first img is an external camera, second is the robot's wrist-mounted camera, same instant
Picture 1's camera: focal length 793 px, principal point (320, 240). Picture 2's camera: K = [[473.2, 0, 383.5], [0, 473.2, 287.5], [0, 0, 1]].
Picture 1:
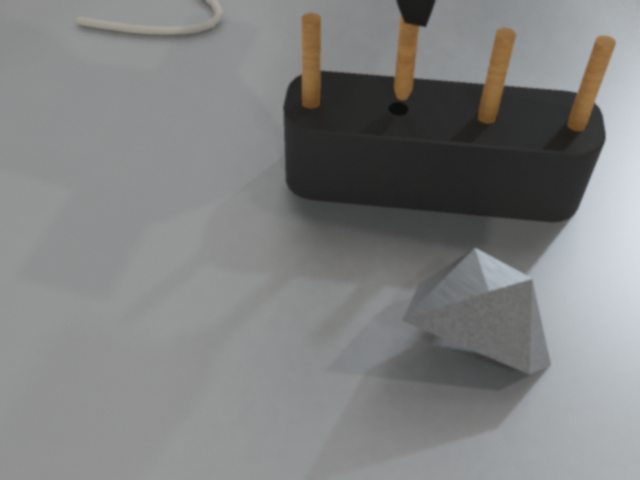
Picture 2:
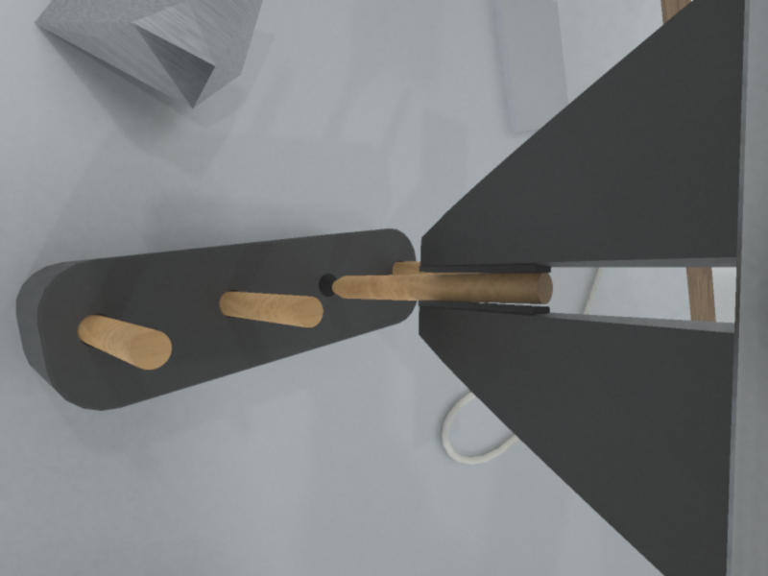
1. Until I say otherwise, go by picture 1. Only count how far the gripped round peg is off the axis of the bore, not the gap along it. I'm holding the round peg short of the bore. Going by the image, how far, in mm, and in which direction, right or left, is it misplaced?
0.7 mm, right
